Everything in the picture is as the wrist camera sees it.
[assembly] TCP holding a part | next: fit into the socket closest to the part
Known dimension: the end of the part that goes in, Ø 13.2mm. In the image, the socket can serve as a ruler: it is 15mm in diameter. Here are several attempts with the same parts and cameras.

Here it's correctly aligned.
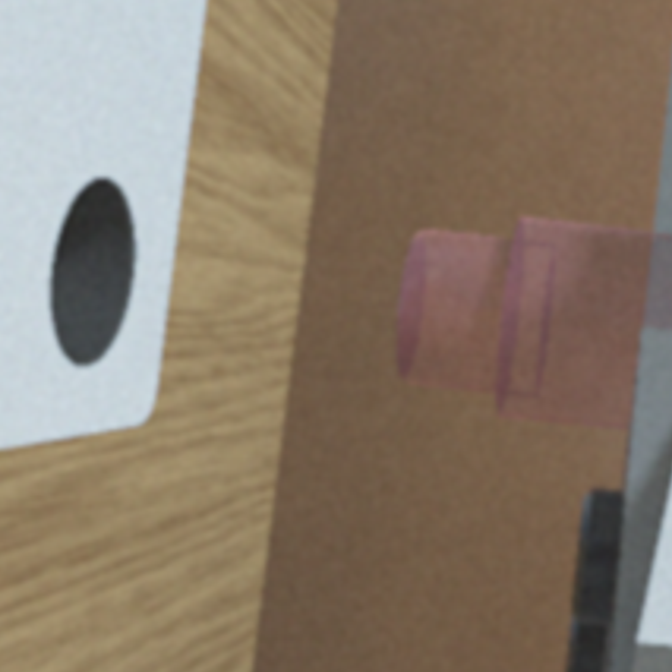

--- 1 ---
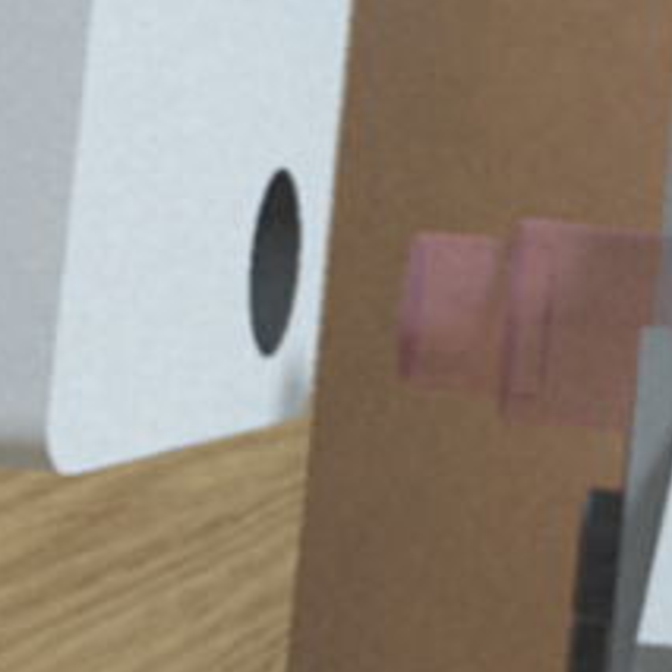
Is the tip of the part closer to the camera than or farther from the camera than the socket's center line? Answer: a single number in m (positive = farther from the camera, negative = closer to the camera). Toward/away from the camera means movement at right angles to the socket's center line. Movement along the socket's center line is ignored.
0.0010
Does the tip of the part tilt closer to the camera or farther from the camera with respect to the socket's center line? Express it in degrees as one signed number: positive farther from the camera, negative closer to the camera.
0
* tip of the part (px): (412, 309)
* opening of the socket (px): (277, 262)
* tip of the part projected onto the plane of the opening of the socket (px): (277, 297)

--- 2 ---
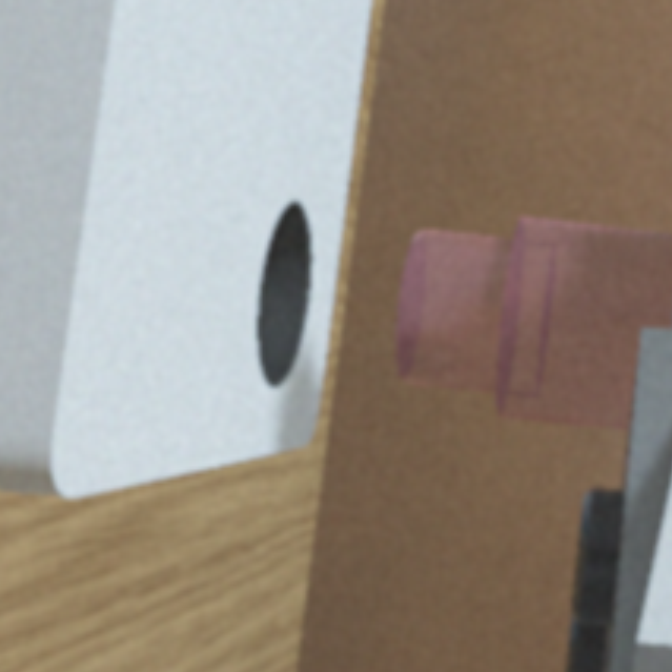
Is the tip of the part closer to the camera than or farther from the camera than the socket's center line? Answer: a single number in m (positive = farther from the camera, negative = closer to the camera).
0.0001
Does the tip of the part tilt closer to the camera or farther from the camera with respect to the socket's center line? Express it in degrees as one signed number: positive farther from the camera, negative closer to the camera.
0
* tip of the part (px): (411, 306)
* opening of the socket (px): (286, 294)
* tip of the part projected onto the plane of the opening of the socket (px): (287, 292)

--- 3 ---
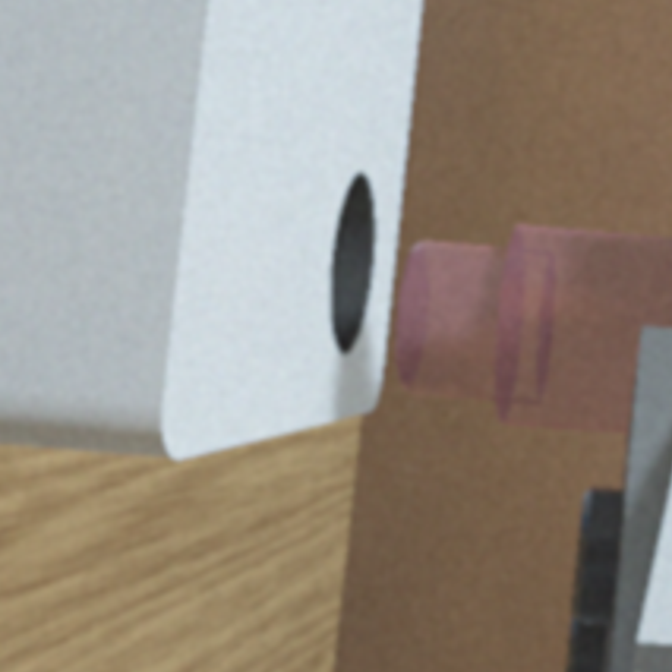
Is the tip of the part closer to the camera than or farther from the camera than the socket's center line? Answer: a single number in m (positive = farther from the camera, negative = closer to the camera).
-0.0006
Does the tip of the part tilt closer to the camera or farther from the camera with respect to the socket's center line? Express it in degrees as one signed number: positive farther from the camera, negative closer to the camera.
1
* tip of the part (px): (413, 317)
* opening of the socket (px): (354, 263)
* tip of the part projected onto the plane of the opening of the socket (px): (347, 311)

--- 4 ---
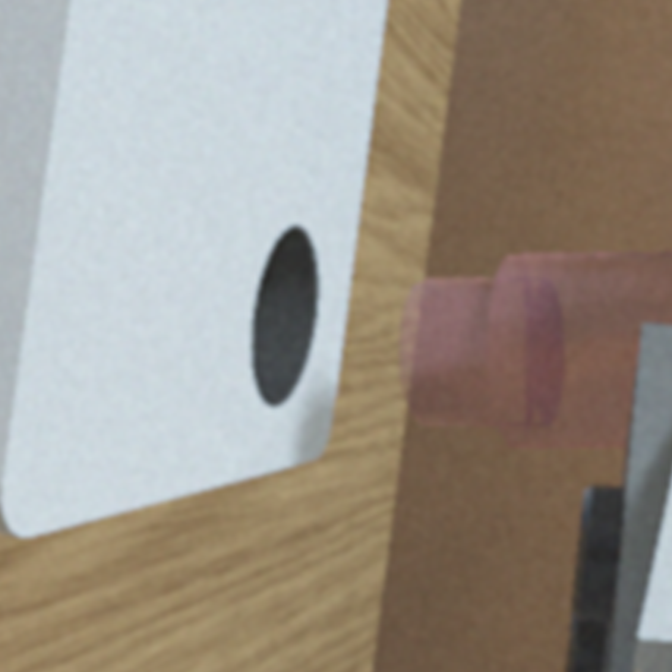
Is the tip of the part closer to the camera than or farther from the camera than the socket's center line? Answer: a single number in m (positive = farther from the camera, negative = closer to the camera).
0.0040
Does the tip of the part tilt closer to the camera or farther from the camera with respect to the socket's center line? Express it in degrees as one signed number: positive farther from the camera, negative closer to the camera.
6
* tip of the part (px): (423, 352)
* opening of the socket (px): (287, 316)
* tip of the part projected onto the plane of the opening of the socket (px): (300, 338)

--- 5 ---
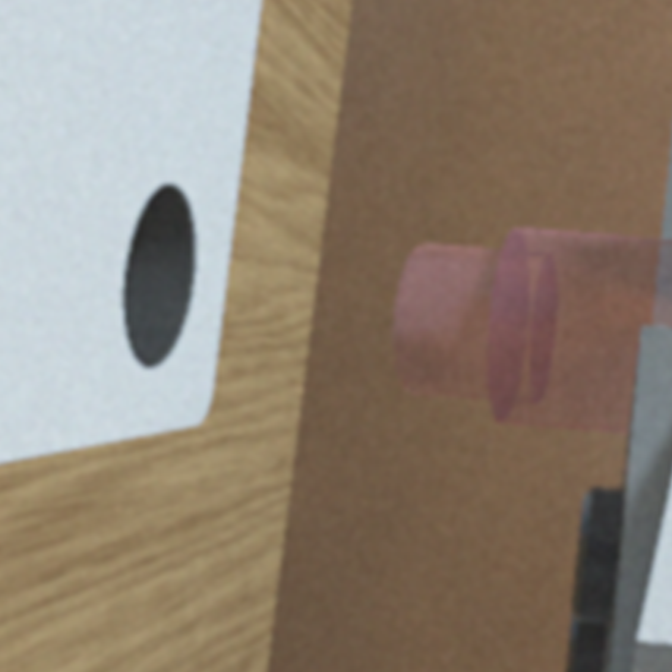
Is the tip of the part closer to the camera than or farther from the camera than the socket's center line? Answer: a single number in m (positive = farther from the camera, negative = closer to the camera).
0.0015
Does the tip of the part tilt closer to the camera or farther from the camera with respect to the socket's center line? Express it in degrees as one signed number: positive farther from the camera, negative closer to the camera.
6
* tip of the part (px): (415, 318)
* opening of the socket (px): (162, 275)
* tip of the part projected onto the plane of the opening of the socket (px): (167, 292)

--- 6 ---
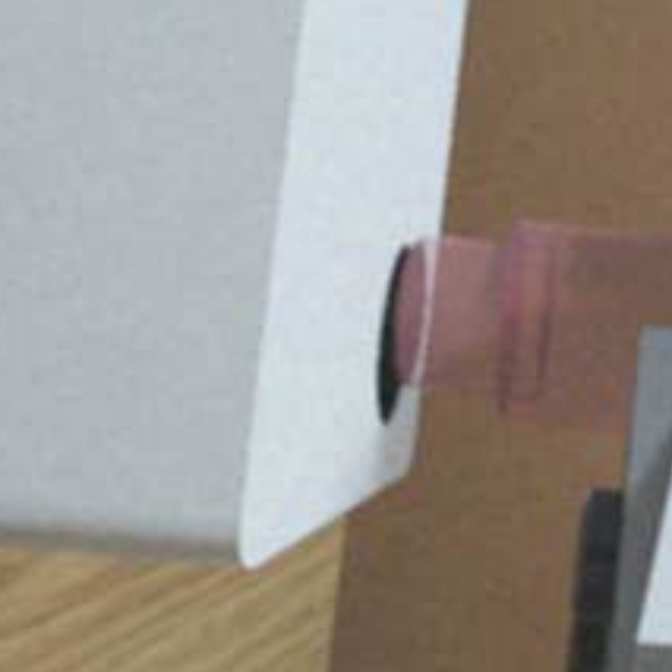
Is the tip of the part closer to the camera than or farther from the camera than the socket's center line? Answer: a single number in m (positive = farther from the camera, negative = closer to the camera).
-0.0013
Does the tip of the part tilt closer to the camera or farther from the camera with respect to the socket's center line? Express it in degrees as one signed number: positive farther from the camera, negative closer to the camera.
2
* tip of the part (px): (412, 311)
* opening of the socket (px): (396, 334)
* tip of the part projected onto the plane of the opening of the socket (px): (396, 310)

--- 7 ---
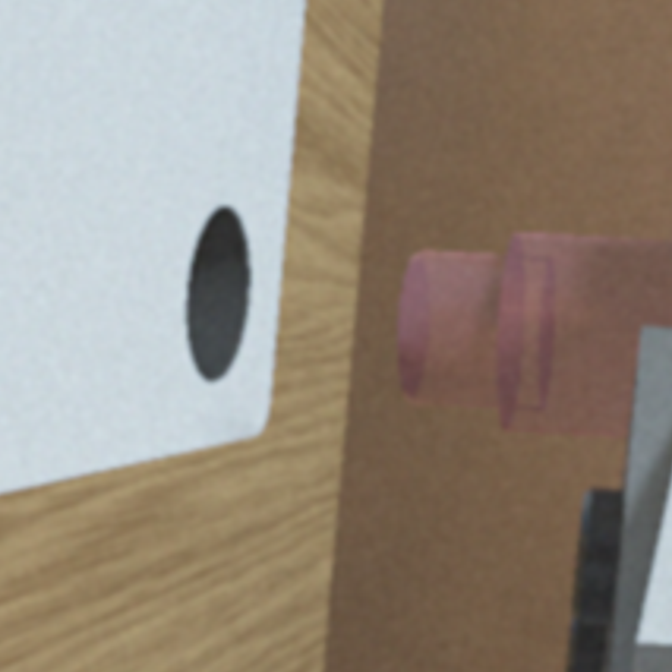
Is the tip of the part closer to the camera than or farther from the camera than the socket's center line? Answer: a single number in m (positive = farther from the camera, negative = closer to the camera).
-0.0045
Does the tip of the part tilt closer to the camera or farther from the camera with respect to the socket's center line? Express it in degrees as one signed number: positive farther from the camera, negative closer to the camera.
1
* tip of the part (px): (414, 327)
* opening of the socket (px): (220, 294)
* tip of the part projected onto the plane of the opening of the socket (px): (200, 311)
